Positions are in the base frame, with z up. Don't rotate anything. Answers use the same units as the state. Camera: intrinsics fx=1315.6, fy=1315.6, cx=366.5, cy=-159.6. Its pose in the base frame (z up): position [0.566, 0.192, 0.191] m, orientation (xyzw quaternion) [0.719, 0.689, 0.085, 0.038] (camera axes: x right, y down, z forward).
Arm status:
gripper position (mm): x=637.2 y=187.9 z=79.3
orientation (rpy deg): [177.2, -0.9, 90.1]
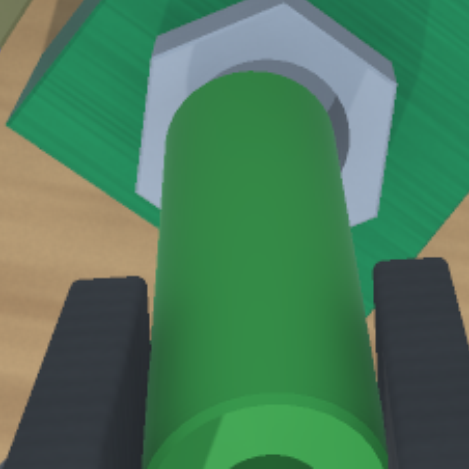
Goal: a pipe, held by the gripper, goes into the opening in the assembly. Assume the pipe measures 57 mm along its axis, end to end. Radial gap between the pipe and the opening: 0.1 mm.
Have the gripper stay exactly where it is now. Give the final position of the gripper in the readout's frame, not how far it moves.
x=637.2 y=187.9 z=79.3
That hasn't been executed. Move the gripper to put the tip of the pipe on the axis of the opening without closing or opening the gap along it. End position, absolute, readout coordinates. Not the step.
x=637.6 y=189.8 z=79.3
